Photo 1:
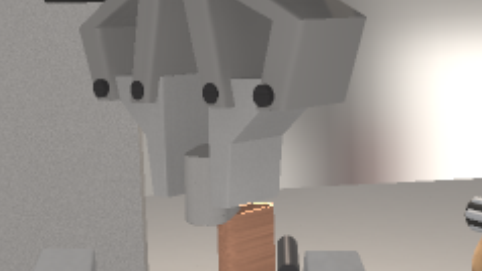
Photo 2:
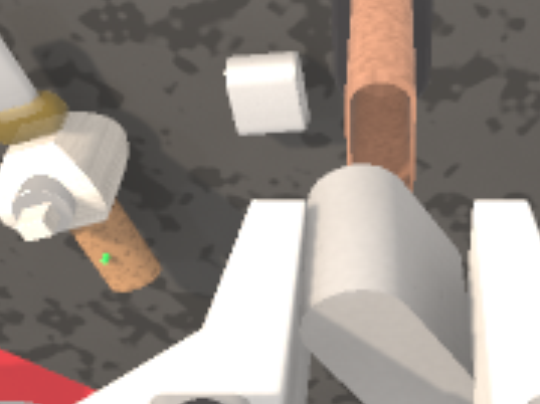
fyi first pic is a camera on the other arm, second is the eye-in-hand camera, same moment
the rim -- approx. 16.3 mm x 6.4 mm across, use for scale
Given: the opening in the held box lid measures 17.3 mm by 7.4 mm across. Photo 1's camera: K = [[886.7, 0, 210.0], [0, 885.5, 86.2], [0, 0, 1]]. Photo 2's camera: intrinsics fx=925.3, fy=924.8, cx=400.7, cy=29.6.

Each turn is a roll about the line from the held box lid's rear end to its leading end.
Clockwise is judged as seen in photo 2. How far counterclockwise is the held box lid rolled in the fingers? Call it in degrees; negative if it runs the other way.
+31.7
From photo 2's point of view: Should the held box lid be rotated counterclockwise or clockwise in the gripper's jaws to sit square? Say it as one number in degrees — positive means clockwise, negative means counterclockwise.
+31.7
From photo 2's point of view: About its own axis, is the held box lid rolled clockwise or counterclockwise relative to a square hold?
Counterclockwise
